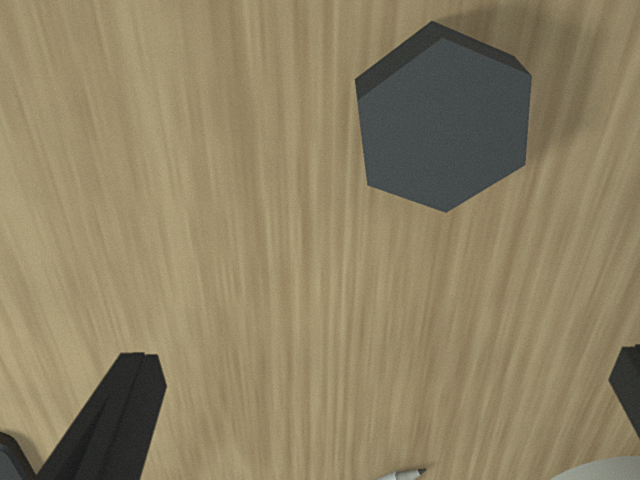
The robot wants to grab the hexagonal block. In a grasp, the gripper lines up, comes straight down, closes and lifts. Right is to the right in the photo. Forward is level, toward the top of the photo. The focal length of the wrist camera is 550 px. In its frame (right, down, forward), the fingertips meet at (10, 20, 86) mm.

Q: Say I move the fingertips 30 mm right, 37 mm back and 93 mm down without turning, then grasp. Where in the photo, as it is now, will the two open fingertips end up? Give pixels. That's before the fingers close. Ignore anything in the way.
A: (336, 229) and (548, 224)

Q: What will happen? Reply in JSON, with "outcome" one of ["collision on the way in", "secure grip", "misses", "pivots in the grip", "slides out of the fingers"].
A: {"outcome": "misses"}

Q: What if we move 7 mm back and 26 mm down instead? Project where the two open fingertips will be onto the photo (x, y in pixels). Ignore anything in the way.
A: (199, 292) and (547, 286)

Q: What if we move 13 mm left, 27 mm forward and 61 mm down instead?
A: (149, 68) and (471, 59)
